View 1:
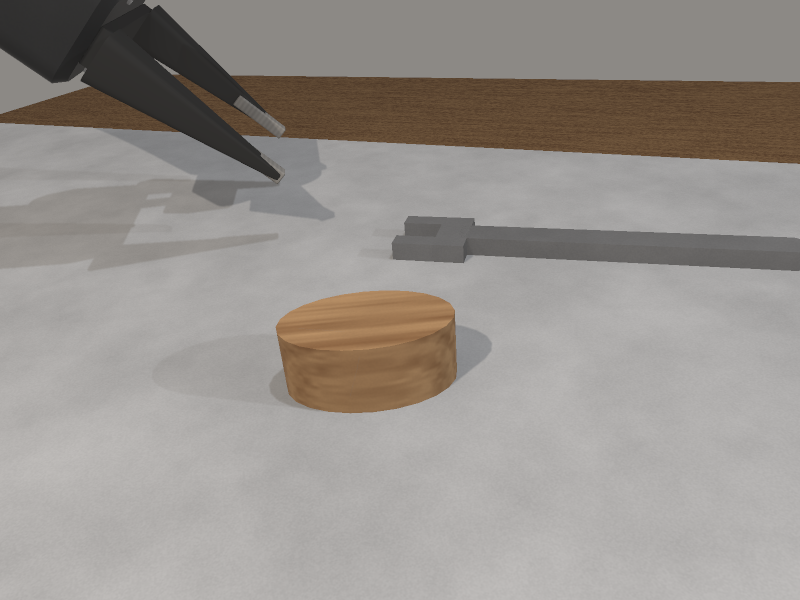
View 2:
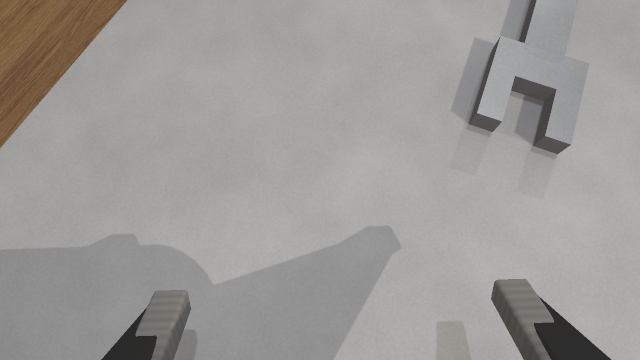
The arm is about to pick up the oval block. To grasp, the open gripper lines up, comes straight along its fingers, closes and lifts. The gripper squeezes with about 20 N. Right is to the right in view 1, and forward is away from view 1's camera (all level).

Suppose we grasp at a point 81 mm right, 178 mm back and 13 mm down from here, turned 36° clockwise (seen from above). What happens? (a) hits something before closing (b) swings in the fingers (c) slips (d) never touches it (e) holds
c
